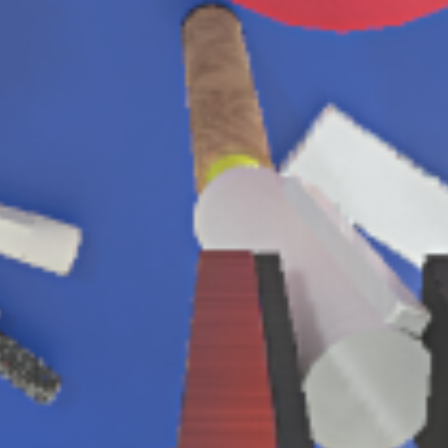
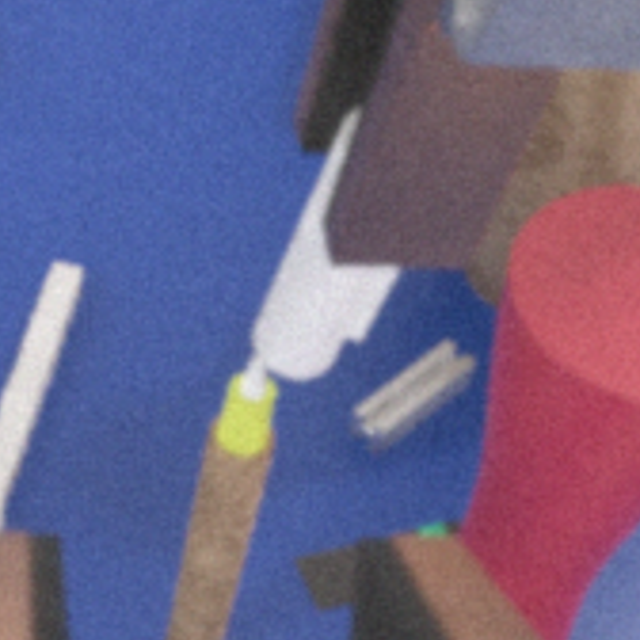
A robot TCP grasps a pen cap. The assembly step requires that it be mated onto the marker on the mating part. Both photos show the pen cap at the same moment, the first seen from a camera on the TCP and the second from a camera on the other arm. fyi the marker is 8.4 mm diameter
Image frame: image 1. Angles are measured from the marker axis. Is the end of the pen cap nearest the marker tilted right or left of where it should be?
left
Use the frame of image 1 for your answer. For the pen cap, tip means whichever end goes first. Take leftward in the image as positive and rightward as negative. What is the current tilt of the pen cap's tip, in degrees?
10.0°
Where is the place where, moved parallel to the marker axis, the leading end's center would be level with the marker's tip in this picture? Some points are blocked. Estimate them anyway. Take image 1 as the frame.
(244, 206)
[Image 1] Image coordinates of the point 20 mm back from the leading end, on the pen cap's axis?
(287, 275)
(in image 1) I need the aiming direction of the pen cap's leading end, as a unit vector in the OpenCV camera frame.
[-0.20, -0.40, 0.90]
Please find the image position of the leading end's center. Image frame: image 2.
(294, 343)
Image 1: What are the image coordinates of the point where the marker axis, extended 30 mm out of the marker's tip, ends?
(264, 356)
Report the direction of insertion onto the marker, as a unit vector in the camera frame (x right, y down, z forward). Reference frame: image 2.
[-0.03, 0.54, 0.84]
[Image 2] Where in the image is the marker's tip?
(260, 357)
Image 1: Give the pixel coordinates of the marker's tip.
(245, 242)
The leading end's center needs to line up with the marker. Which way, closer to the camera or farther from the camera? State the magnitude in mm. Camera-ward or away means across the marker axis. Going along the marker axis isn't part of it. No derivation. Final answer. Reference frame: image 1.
5.0 mm farther
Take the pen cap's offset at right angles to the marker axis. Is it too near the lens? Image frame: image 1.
Yes
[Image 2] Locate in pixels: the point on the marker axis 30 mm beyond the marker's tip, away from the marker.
(292, 221)
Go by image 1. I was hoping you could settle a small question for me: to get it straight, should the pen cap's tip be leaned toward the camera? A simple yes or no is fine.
Yes
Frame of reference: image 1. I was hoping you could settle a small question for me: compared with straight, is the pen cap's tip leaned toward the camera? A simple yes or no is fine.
No
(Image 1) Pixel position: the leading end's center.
(245, 215)
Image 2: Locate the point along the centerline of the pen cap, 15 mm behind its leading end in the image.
(319, 290)
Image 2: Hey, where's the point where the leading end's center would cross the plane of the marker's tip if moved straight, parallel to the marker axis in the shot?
(291, 354)
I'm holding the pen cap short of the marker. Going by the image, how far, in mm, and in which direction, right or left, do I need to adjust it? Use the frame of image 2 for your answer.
4.6 mm, left
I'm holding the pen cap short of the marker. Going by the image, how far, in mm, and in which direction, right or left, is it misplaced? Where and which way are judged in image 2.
4.6 mm, right
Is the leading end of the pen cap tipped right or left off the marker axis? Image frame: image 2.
left
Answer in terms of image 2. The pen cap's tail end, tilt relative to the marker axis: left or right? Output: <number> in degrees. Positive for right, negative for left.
+6.6
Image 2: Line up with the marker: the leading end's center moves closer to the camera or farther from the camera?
closer
